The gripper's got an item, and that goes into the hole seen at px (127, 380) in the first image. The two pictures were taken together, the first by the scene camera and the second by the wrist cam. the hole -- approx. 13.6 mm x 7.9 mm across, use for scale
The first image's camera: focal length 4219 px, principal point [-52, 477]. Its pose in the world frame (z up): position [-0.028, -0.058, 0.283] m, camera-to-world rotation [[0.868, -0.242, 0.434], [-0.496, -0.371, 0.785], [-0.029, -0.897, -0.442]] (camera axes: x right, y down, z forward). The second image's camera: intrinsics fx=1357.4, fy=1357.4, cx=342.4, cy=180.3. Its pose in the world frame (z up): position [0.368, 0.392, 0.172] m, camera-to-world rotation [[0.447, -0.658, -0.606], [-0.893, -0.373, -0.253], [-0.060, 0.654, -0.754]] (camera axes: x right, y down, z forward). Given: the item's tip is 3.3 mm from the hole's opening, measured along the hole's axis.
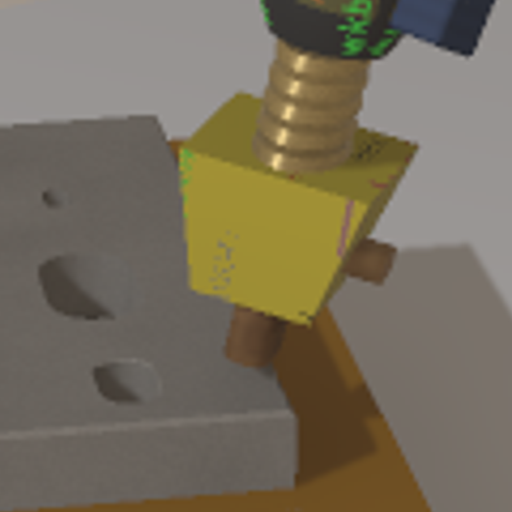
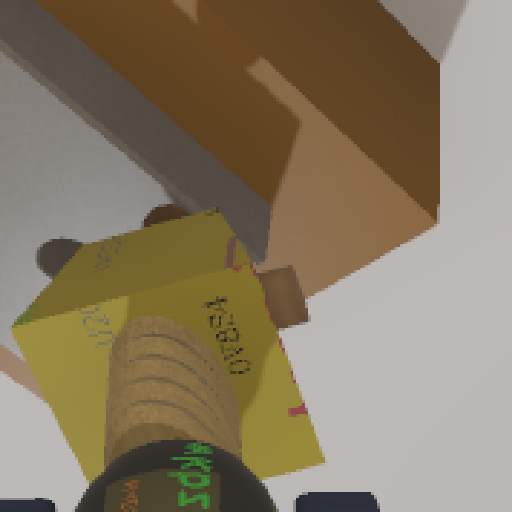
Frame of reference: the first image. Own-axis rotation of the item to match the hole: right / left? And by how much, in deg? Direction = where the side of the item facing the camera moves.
Right, 26°
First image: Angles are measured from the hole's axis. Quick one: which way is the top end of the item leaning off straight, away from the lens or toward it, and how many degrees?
Away from the lens, 3°
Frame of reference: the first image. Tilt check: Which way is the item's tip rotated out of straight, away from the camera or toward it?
The tip is rotated 3° toward the camera.
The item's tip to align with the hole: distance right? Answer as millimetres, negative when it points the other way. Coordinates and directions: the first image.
-16.4
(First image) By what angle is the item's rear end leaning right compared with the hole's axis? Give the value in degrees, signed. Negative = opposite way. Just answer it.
13
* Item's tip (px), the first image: [251, 352]
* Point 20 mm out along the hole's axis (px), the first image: [125, 241]
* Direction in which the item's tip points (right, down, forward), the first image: [-0.19, 0.90, 0.40]
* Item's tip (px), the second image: [175, 241]
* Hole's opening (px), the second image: [84, 274]
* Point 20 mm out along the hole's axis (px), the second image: [50, 391]
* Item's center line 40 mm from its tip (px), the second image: [175, 470]
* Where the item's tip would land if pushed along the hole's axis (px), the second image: [179, 223]
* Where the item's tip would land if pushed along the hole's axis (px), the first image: [251, 375]
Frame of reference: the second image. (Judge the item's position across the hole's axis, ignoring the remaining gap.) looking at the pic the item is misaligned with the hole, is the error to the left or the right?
to the right
